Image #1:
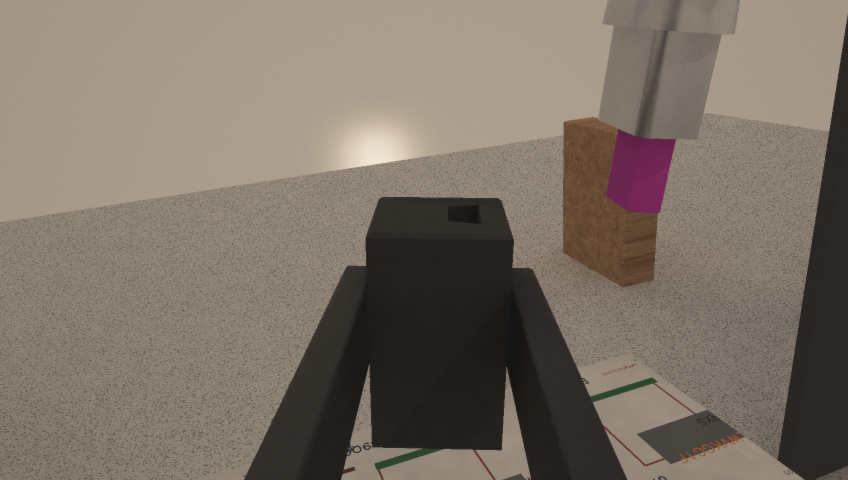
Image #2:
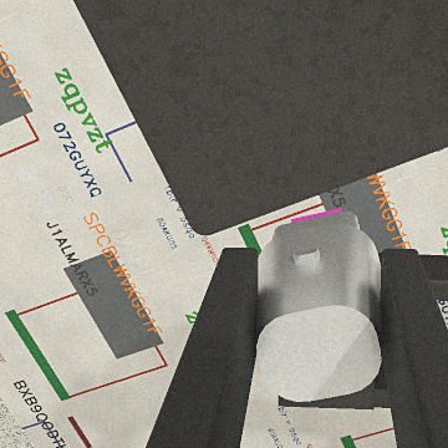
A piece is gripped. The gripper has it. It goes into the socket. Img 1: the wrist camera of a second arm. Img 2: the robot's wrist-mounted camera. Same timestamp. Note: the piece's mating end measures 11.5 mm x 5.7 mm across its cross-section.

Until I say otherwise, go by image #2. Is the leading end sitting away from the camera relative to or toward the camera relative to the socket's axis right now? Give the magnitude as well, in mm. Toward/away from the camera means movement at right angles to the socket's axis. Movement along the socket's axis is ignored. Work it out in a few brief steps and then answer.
Image #2: leading end at [319, 224], socket at [325, 347]
Image #1: leading end at [630, 204], socket at [464, 213]
Let g be the gap along the axis, d the offset away from image #2's camera, and s the offset to the right in image #2
s ≈ -2.9 mm
In image #2 it looks -26.9 mm out along the axis: 0.49 g + 0.87 d + 0.01 s = -26.9
In image #1 it looks 2.6 mm out along the axis: 0.95 g - 0.31 s = 2.6
Solving: g = 1.8 mm, d = -31.9 mm
Answer: 31.9 mm toward

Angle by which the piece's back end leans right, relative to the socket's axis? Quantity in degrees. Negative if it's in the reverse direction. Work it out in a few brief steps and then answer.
Leading end at [319, 224]
50 mm back along its center line: [318, 314]
If it were straight, that would be at [311, 330]
The difference has a component of 6.5 px right
At about 6.23 px/mm, that's 6.5 / 6.23 = 1.0 mm
Its back end leans asin(1.0 / 50) = 1° that way, so its leading end points left
Answer: 1

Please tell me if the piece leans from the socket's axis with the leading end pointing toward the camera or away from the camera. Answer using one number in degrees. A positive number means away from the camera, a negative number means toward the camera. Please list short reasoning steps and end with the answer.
If it were straight, the piece would be seen about 20° from end-on
It's seen about 17° from end-on
Its back end leans 20 - 17 = 3° toward the camera, so its leading end points away from the camera
Answer: 3

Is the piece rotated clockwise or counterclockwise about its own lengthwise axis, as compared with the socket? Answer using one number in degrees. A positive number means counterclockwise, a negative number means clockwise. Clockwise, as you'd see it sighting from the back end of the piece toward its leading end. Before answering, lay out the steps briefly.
Across its leading end, its midline runs from [296, 229] to [342, 219]
Matched to the socket, that would run from [295, 224] to [343, 225]
So it's rolled about 13° counterclockwise
Answer: 13
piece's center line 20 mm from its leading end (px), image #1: [650, 98]
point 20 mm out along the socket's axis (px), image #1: [467, 108]
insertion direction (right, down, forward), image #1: [0.00, 0.94, 0.35]
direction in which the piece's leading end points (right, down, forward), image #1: [-0.06, 0.93, 0.37]
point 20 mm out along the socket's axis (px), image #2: [324, 393]
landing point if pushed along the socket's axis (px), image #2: [319, 222]
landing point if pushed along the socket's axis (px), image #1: [628, 213]

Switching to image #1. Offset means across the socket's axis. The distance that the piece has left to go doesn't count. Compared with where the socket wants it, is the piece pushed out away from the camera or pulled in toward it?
Pushed out

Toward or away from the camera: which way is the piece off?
Away from the camera

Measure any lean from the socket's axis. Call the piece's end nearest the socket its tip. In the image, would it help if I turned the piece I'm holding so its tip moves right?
Yes
